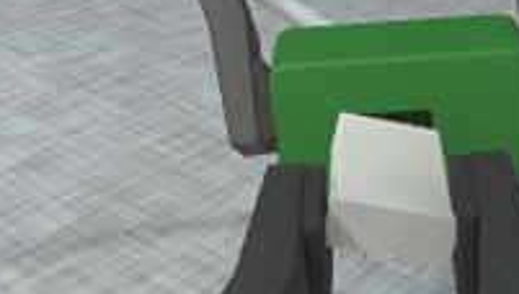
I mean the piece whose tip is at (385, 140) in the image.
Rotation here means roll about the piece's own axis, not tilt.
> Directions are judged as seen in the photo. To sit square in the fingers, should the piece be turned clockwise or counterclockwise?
Counterclockwise
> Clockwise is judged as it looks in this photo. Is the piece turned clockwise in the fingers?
Yes
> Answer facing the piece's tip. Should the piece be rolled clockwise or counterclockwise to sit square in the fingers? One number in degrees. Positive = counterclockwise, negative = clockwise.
-16
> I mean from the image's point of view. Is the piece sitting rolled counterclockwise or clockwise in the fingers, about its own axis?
Clockwise
